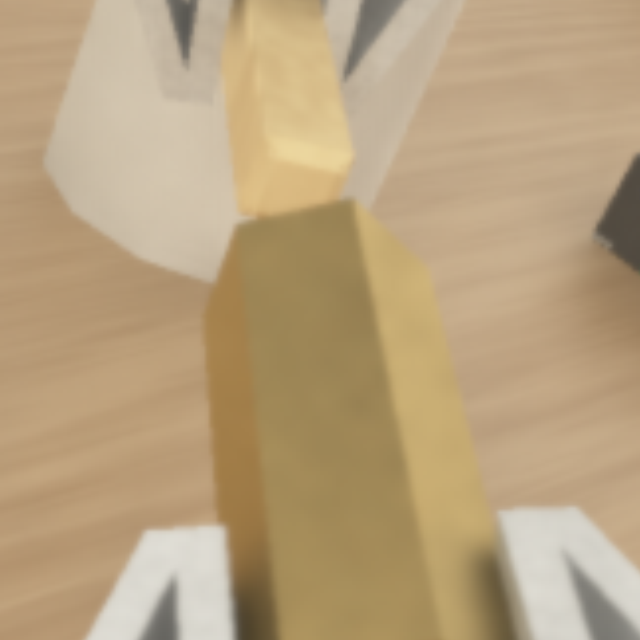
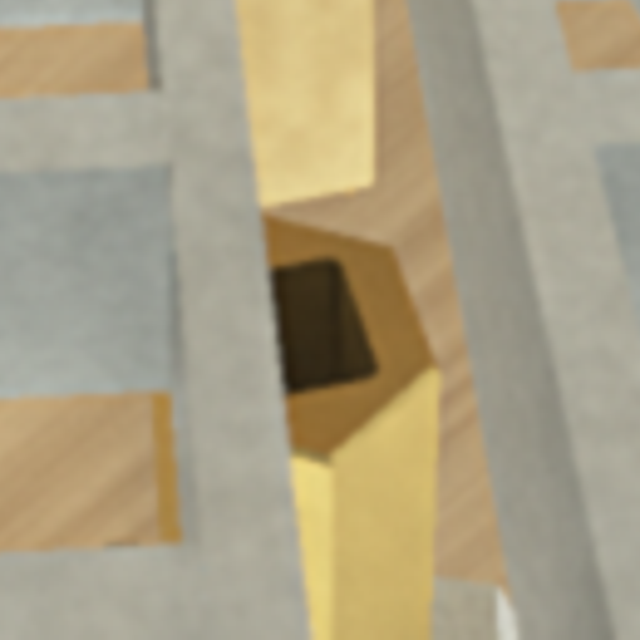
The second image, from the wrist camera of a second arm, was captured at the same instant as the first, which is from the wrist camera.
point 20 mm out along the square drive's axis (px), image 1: (325, 372)
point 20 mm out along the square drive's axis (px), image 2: (289, 445)
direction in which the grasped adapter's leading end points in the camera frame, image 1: [-0.02, -0.59, 0.81]

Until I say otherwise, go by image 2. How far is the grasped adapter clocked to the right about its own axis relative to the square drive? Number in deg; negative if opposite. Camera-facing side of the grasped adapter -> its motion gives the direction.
0
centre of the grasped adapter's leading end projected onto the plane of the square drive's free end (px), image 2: (286, 156)
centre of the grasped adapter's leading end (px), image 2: (289, 328)
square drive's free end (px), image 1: (296, 192)
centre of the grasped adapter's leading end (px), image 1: (313, 289)
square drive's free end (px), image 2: (284, 156)
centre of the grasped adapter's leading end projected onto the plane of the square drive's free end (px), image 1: (298, 192)

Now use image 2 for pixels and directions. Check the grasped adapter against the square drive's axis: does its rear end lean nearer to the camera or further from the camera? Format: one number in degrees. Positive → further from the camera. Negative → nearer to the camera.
0
